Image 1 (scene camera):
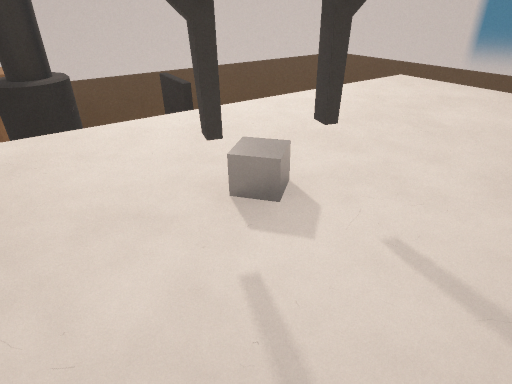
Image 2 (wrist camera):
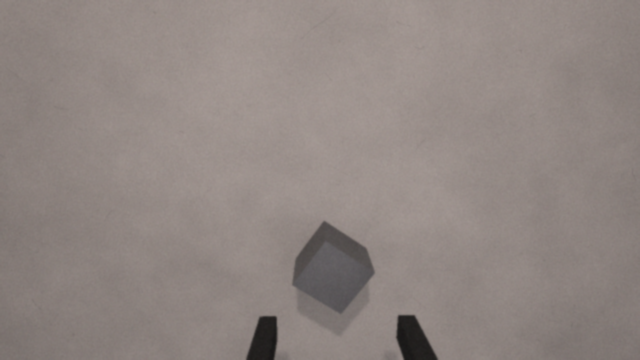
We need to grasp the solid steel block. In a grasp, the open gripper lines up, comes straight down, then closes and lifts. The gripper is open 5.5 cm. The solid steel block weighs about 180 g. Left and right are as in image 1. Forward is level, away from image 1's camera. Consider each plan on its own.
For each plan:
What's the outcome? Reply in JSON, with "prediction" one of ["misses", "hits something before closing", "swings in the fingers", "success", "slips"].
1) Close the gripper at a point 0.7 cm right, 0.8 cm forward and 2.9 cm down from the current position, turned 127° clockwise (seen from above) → {"prediction": "success"}
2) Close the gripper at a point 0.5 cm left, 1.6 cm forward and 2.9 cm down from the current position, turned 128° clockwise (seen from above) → {"prediction": "success"}
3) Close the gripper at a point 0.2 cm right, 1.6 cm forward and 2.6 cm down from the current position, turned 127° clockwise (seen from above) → {"prediction": "success"}
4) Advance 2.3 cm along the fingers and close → {"prediction": "slips"}
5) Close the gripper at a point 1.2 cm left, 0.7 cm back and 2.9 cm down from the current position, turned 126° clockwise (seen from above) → {"prediction": "hits something before closing"}
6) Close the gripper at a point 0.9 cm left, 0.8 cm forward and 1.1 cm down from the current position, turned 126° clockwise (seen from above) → {"prediction": "misses"}
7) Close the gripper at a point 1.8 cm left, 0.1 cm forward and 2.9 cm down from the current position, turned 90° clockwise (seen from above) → {"prediction": "slips"}
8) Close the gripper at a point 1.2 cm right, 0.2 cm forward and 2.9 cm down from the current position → {"prediction": "slips"}
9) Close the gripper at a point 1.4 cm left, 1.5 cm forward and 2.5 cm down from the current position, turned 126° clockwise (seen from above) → {"prediction": "success"}
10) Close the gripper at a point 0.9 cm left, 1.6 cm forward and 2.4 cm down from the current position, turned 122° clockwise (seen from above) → {"prediction": "success"}
